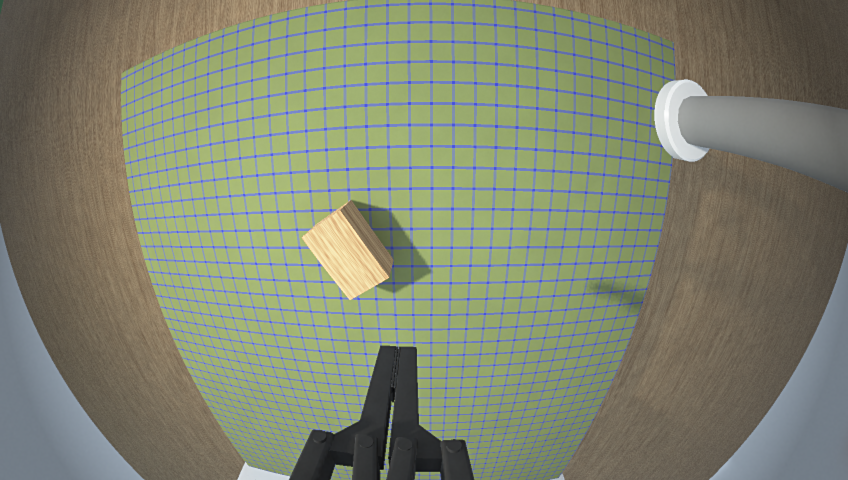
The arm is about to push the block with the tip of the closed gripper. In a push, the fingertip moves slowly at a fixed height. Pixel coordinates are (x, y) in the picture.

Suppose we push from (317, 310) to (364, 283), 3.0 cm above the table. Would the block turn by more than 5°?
Yes
